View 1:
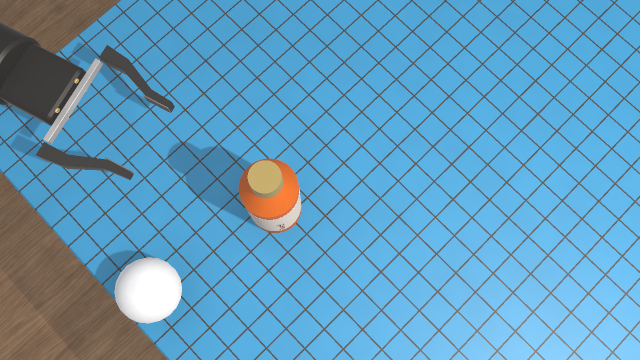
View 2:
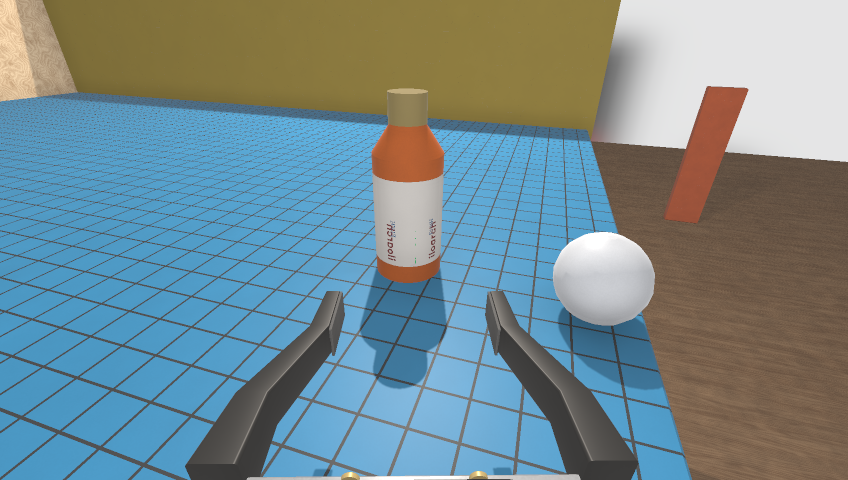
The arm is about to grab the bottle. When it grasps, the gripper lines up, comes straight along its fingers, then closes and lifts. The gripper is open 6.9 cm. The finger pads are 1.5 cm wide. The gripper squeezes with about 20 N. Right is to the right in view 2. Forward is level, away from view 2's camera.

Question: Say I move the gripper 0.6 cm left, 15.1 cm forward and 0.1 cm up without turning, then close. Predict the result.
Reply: It's held firmly, and lifts cleanly.

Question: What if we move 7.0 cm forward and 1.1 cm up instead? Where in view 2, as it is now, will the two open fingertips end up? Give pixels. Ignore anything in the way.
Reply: (362, 220) and (472, 221)

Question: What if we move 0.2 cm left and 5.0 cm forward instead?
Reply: (356, 251) and (471, 251)

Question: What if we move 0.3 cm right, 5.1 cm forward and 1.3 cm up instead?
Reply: (363, 232) and (480, 232)

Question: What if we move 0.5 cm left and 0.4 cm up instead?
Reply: (333, 296) and (477, 296)

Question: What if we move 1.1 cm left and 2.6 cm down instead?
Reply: (327, 344) and (461, 344)

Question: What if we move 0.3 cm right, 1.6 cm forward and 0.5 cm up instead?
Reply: (355, 276) and (488, 276)
